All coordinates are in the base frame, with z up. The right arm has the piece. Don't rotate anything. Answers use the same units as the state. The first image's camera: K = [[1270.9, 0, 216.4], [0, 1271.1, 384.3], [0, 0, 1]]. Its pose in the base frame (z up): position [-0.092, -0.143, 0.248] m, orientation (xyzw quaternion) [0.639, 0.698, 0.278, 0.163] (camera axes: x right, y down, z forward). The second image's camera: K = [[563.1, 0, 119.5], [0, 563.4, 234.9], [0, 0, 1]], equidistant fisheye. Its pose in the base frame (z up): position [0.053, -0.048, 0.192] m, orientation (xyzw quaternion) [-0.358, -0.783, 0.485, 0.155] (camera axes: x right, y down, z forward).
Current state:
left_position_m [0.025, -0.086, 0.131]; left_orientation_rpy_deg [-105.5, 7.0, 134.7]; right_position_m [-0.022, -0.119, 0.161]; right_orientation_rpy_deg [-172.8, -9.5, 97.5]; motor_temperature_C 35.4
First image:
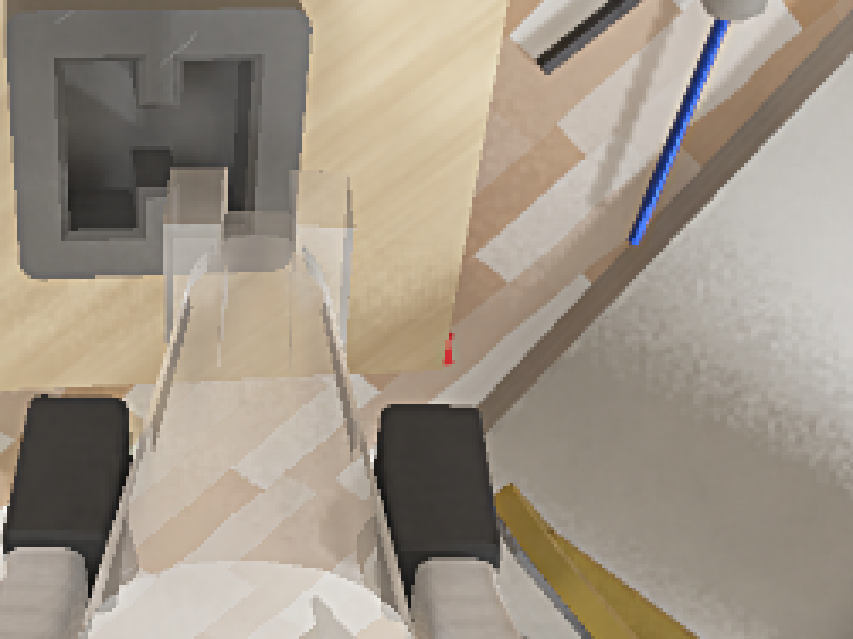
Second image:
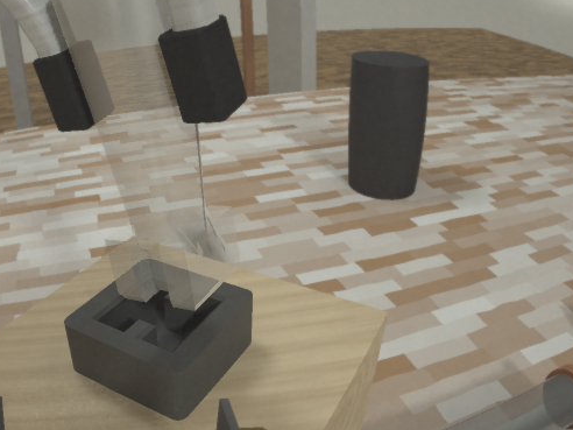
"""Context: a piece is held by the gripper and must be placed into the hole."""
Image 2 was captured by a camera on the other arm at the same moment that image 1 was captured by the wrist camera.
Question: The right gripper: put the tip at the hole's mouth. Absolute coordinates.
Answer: [-0.026, -0.129, 0.148]
